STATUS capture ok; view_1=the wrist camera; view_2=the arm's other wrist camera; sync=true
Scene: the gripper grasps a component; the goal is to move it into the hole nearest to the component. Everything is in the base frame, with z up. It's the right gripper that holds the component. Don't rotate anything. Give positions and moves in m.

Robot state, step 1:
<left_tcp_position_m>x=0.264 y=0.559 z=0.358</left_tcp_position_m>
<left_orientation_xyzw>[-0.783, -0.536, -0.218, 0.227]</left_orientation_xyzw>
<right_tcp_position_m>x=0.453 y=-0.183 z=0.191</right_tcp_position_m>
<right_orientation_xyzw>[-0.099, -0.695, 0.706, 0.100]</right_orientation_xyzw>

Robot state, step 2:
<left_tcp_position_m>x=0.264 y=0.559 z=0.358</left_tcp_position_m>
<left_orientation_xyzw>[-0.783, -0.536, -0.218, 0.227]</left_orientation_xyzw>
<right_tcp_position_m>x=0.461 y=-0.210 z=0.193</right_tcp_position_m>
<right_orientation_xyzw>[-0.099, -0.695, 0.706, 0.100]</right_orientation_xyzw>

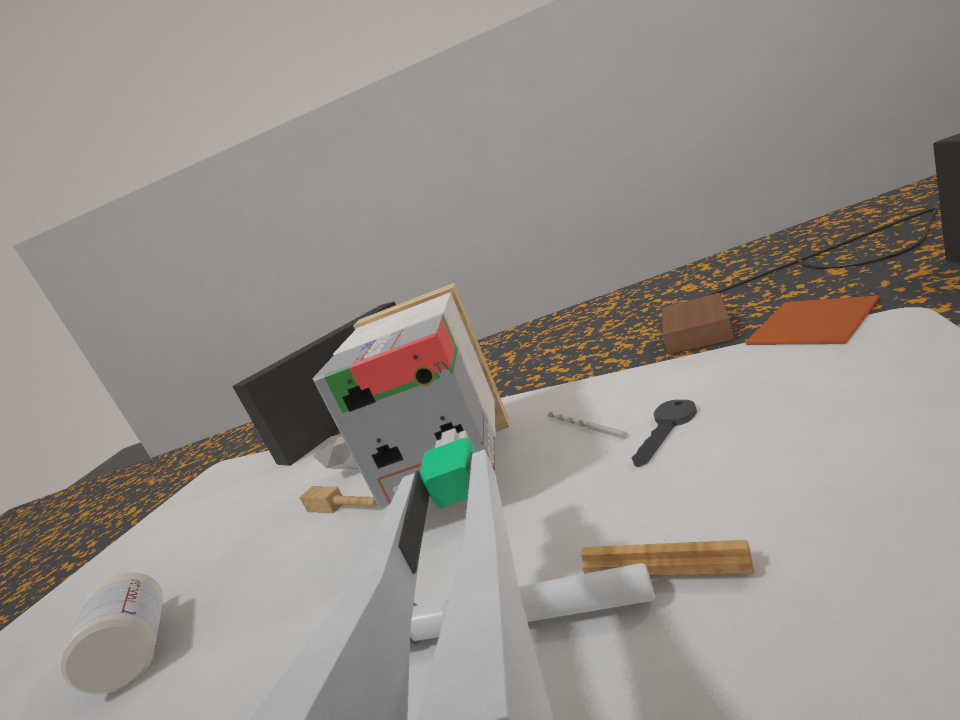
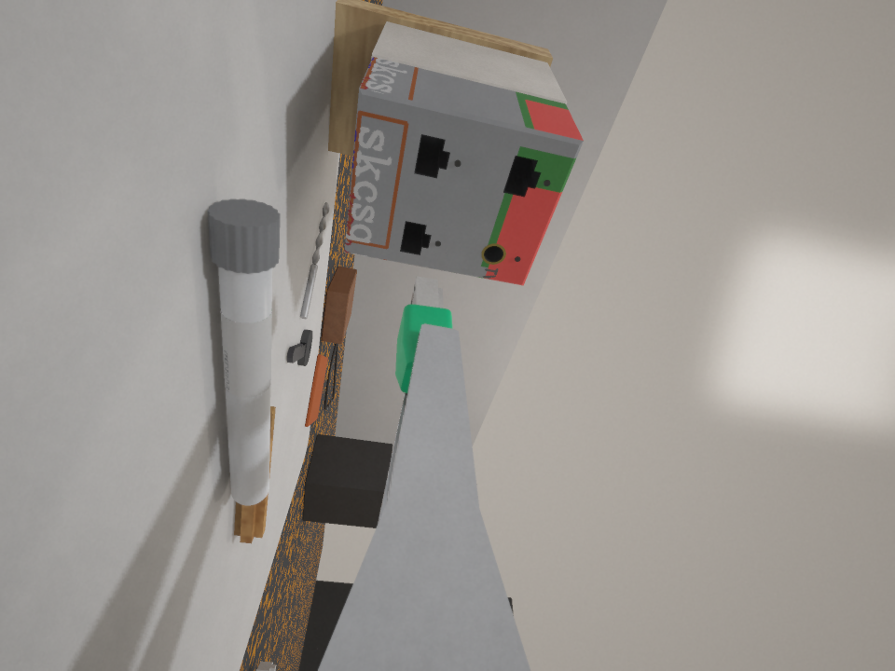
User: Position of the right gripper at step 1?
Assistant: x=0.453 y=-0.183 z=0.191

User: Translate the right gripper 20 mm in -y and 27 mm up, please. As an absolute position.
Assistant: x=0.461 y=-0.230 z=0.220
